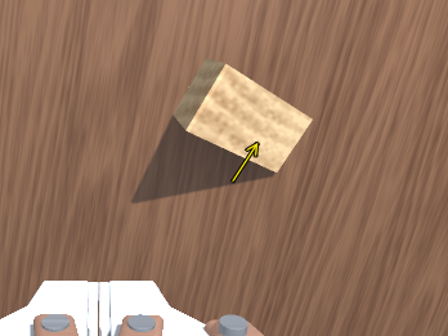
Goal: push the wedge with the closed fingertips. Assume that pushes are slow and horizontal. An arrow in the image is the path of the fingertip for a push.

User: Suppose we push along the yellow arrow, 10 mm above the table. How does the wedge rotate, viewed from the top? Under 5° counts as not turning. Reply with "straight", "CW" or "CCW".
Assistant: CCW
